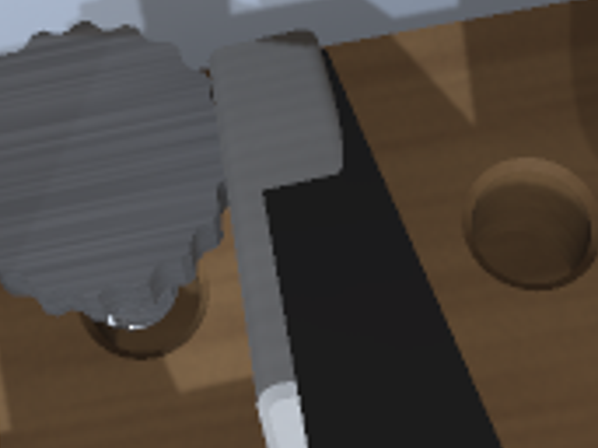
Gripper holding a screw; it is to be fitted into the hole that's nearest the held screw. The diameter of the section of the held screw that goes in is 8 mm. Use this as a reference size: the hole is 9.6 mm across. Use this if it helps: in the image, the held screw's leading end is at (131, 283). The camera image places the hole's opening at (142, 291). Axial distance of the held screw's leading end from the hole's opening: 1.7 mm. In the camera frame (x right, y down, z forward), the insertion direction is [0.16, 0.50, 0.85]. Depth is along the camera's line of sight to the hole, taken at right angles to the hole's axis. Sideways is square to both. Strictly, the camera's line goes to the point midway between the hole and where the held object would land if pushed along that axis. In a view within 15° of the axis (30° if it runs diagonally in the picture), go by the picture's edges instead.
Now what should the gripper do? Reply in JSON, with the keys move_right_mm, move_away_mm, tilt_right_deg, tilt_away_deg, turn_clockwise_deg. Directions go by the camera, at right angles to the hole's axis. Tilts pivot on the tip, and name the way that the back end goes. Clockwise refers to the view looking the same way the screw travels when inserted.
{"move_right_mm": 0.5, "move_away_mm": -0.4, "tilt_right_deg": -2, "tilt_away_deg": 1, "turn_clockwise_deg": 0}
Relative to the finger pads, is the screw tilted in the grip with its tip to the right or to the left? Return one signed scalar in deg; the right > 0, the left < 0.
-4.1
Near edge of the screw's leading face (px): (152, 325)
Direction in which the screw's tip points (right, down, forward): [0.11, 0.50, 0.86]
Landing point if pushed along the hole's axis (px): (134, 289)
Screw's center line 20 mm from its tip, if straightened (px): (92, 205)
